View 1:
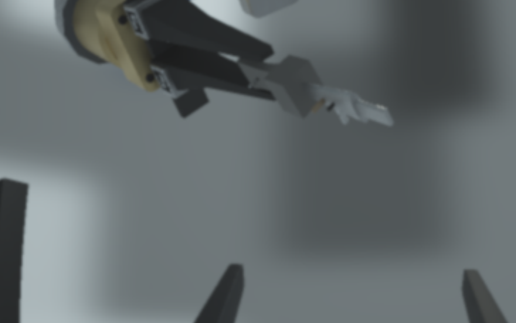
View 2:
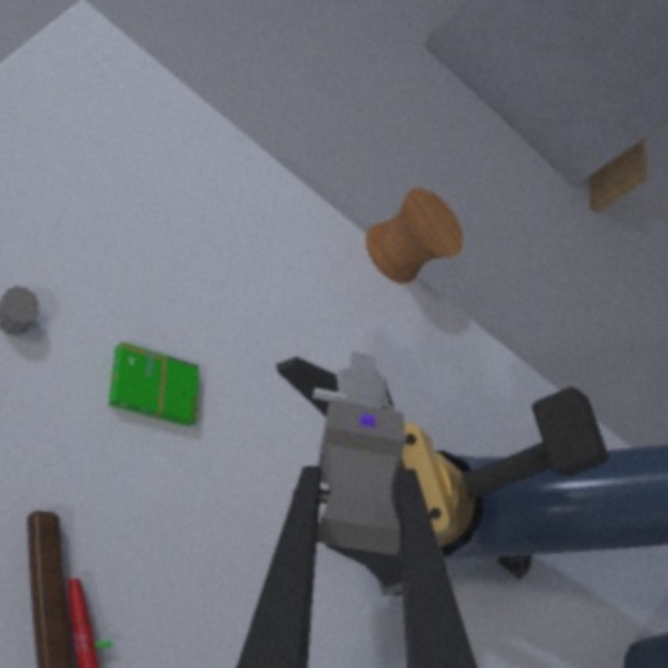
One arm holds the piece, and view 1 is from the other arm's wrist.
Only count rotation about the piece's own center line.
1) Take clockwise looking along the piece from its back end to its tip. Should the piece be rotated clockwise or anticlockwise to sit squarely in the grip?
Anticlockwise
